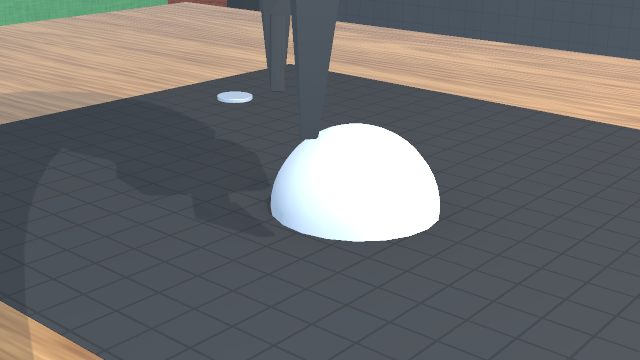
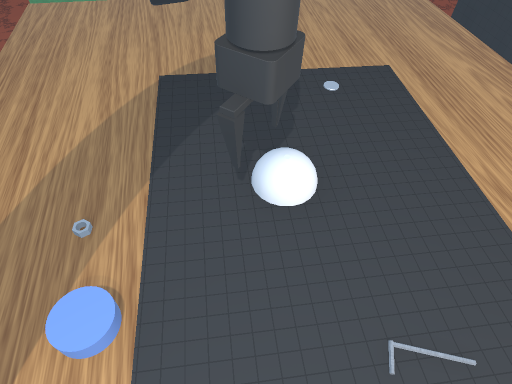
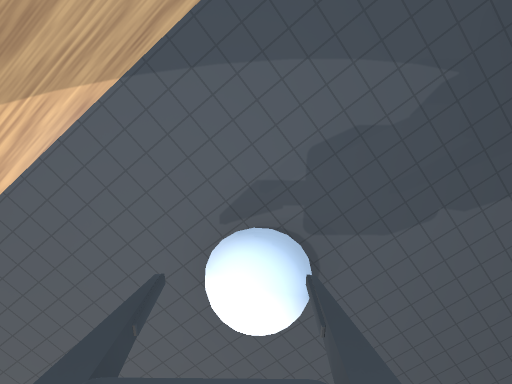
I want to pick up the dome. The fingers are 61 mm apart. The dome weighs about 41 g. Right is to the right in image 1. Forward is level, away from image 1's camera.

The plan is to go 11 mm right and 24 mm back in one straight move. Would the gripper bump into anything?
No.
